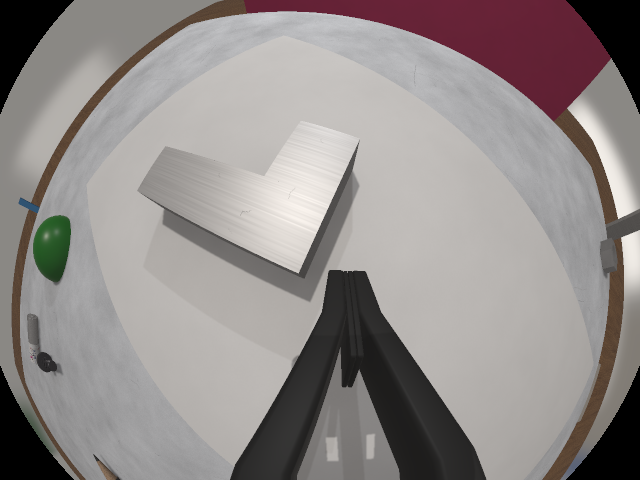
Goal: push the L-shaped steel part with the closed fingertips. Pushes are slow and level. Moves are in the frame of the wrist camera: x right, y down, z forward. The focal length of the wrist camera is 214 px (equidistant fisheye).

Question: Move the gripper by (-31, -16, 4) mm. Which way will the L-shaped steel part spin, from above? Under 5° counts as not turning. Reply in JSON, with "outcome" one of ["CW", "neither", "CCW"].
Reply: {"outcome": "CW"}

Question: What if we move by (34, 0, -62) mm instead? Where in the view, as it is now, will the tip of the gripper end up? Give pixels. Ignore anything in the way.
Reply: (538, 341)
